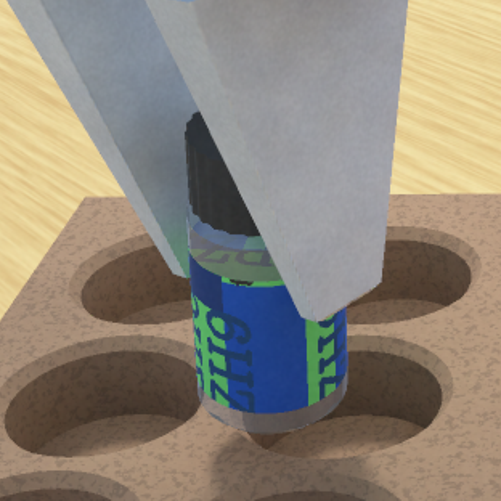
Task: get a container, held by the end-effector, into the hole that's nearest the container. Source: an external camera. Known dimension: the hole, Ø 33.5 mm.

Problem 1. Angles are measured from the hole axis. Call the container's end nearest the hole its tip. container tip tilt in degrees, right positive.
-4
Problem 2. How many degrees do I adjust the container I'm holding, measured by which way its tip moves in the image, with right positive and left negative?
4°
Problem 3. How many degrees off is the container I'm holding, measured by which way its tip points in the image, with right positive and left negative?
-4°
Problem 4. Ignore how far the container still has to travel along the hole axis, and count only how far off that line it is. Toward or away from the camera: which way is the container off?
Toward the camera
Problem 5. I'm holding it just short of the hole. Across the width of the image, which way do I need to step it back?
To the right.
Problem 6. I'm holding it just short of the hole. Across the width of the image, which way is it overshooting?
To the left.
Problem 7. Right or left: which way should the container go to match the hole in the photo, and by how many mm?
Right, 11 mm
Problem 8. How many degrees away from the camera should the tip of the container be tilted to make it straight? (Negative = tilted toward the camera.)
-6°
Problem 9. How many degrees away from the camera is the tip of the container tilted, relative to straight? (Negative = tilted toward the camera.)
6°
